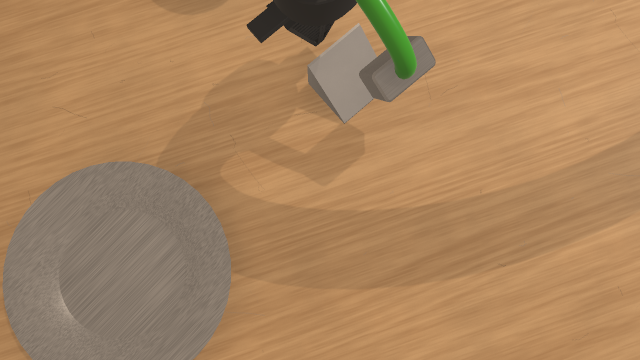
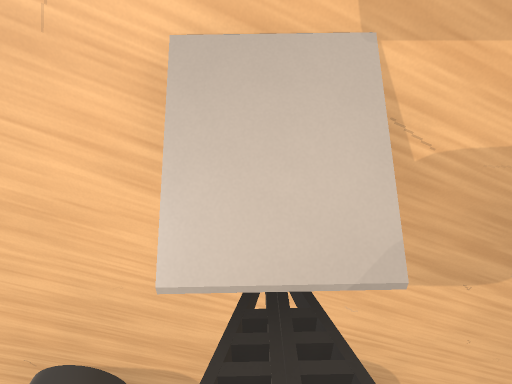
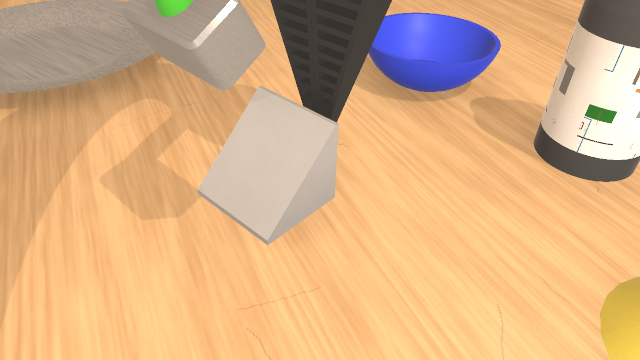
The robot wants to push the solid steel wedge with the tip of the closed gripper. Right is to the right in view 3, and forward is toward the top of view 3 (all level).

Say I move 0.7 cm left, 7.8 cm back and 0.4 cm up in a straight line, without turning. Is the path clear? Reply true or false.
false
